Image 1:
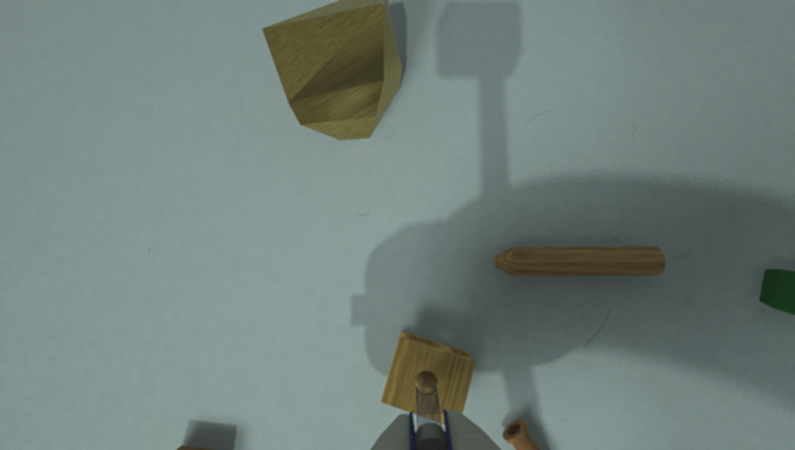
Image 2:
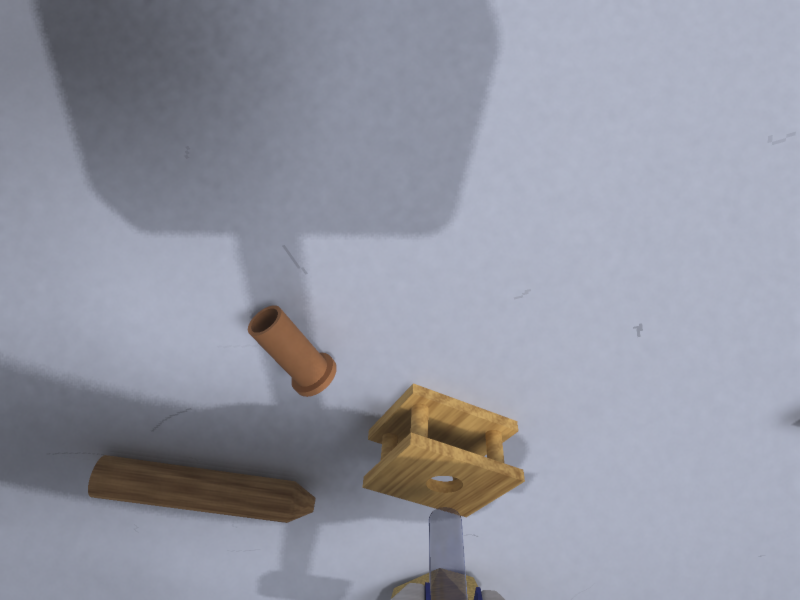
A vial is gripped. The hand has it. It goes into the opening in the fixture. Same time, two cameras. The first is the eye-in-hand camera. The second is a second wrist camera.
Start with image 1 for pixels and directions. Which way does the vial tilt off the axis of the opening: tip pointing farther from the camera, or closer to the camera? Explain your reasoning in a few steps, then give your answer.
If it were straight, the vial would be seen about 18° from end-on
It's seen about 30° from end-on
Its tail end leans 30 - 18 = 12° farther from the camera, so its tip points closer to the camera
Final answer: closer
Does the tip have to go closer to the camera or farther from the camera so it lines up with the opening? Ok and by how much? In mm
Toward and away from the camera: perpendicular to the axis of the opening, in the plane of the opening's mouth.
0.0 mm
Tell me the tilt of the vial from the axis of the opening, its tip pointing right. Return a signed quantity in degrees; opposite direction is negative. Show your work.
Tip at (426,389)
30 mm back along its center line: (430,438)
If it were straight, that would be at (428,419)
The difference has a component of 1.4 px right
At about 2.87 px/mm, that's 1.4 / 2.87 = 0.5 mm
Its tail end leans asin(0.5 / 30) = 1° that way, so its tip points left
Final answer: -1
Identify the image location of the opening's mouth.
(426,383)
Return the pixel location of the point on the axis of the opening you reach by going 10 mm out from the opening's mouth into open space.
(426,390)
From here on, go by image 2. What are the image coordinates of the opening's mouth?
(444,484)
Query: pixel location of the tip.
(445,516)
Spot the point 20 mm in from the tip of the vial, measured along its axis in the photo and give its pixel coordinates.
(448,588)
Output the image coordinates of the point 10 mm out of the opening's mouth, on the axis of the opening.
(444,518)
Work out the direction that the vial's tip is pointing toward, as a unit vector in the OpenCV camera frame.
[0.04, -0.53, 0.85]
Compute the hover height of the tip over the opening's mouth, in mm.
9.4 mm
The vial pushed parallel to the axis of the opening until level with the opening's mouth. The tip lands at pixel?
(444,484)
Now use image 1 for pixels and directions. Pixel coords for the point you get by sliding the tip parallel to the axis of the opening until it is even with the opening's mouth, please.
(426,383)
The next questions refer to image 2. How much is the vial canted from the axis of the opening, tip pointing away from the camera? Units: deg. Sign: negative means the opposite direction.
+12
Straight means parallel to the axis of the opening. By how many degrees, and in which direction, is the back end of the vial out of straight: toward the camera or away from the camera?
12°, toward the camera
